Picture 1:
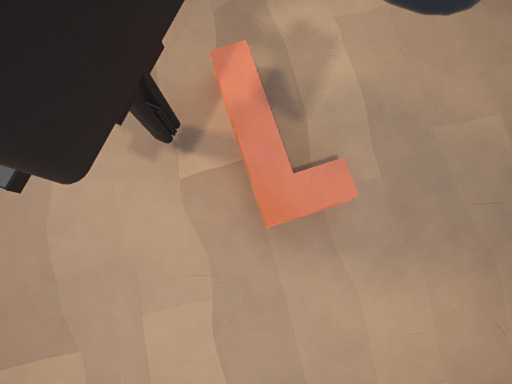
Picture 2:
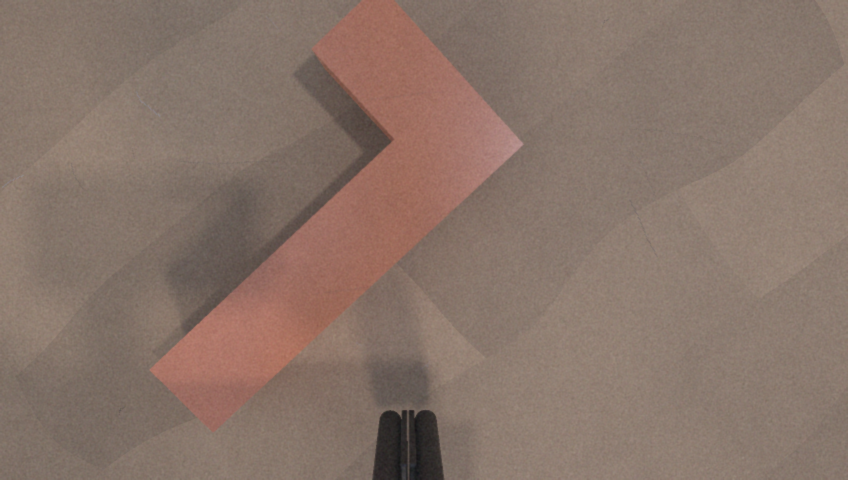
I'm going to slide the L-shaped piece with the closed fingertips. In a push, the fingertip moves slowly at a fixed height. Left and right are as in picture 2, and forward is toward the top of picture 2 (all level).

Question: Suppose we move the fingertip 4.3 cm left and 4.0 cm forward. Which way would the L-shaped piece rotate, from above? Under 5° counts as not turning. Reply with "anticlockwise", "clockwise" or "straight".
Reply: clockwise
